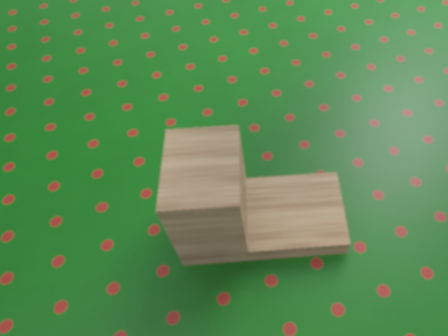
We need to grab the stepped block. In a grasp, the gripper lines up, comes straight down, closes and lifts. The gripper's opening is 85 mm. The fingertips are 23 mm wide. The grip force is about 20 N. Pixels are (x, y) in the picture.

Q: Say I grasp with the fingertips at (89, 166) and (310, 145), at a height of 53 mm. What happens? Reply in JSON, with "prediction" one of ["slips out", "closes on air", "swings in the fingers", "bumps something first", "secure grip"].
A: {"prediction": "closes on air"}
